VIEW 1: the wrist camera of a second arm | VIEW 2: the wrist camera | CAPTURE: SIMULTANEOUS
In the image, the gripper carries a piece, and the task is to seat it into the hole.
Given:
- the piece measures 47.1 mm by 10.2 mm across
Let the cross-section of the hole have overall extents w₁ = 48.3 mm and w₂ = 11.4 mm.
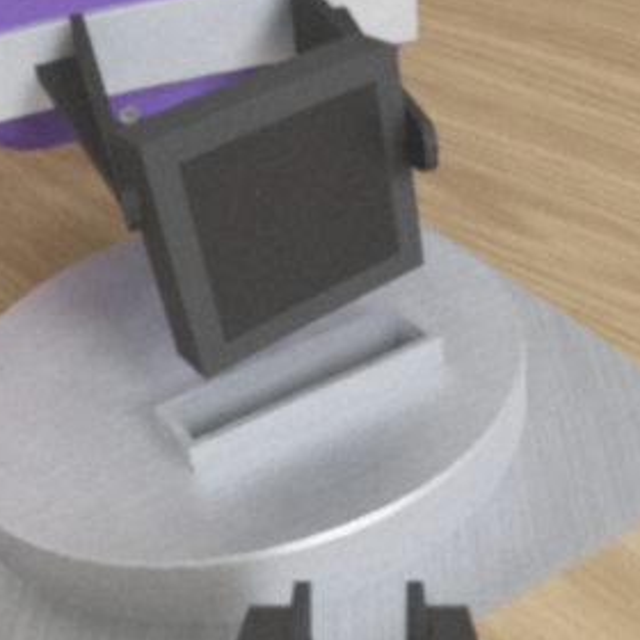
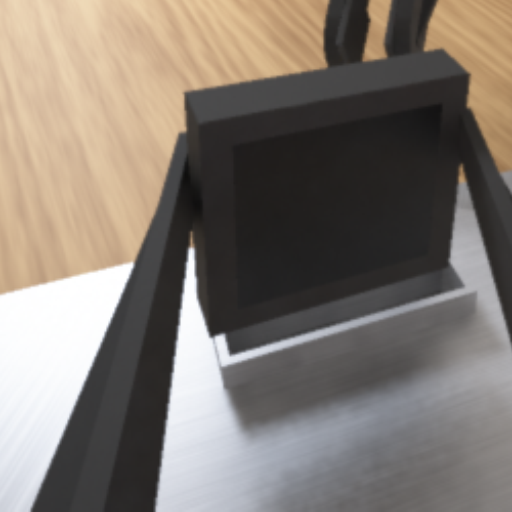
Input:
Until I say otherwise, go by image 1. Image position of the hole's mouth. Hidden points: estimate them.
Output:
(300,370)
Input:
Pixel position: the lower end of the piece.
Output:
(304,308)
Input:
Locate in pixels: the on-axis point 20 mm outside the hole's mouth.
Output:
(285,275)
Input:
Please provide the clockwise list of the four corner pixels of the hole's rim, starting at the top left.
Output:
(166,408), (394,309), (428,335), (193,440)
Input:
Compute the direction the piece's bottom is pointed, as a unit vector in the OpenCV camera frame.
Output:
[0.14, 0.69, 0.71]
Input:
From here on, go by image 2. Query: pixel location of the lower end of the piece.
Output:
(327,282)
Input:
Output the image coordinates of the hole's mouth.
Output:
(344,299)
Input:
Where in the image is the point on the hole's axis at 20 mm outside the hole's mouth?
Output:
(342,221)
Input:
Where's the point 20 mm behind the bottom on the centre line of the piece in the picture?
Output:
(329,197)
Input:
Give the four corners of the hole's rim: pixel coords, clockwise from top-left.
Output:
(218,312), (443,250), (465,287), (229,356)
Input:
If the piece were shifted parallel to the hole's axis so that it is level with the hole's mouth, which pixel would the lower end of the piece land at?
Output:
(328,319)
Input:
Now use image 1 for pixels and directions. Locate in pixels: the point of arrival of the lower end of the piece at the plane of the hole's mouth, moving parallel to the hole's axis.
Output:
(310,351)
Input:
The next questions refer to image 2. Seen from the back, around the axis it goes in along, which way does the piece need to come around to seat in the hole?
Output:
Clockwise
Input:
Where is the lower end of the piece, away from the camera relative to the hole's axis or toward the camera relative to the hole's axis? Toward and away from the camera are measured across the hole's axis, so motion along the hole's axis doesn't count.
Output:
toward
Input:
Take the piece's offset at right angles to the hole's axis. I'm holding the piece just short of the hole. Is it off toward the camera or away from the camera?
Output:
It's off toward the camera.
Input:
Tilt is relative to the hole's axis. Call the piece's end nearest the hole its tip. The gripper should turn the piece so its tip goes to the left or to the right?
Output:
So the tip goes to the right.
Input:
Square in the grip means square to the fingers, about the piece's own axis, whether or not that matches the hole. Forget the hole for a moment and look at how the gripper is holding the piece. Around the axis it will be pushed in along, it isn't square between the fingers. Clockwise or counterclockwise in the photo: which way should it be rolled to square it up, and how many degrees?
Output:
clockwise, 18.4 degrees
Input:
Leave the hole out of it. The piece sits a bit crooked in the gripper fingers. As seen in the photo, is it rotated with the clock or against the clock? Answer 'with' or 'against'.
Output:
against
